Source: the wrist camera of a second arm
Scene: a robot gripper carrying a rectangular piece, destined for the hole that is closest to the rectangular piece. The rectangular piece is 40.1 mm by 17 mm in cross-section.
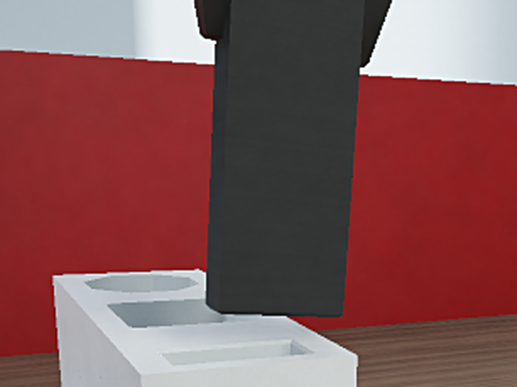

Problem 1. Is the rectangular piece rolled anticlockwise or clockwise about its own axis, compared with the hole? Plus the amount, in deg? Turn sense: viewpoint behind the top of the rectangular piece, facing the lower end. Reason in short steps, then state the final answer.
Across its lower end, its midline runs from (215, 311) to (330, 315)
Matched to the hole, that would run from (216, 311) to (329, 314)
So it's rolled about 2° clockwise
So: 2 degrees clockwise
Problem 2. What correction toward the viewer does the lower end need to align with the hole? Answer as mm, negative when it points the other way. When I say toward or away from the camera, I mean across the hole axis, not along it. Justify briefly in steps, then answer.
Lower end at (274, 313), hole at (236, 351)
Gap along the axis ≈ 8.9 mm
Pushed straight in, it lands at (274, 340)
Its miss has a component of 10.9 px away from the viewer
Scale that way ≈ 0.74 px/mm
Offset = 10.9 / 0.74 = 14.7 mm
So: 14.7
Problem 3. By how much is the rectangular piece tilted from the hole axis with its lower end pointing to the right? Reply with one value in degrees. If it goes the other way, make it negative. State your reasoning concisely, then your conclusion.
Lower end at (274, 313)
50 mm back along its center line: (283, 150)
If it were straight, that would be at (273, 149)
The difference has a component of 10.4 px to the right
At about 3.33 px/mm, that's 10.4 / 3.33 = 3.1 mm
Its top leans asin(3.1 / 50) = 4° that way, so its lower end points to the left
So: -4
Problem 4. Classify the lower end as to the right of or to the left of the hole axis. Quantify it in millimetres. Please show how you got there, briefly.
Lower end at (274, 313), hole at (236, 351)
Gap along the axis ≈ 8.9 mm
Pushed straight in, it lands at (274, 340)
Its miss has a component of 38.3 px to the right
Scale that way ≈ 3.26 px/mm
Offset = 38.3 / 3.26 = 11.7 mm
So: 11.7 mm right
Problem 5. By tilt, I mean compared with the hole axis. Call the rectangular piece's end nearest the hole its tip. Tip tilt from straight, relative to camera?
5° toward the camera.
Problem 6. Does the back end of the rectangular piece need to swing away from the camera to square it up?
No
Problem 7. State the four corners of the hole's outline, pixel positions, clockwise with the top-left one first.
(160, 350), (290, 340), (311, 352), (175, 364)
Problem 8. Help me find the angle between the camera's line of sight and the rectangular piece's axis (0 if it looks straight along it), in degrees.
84
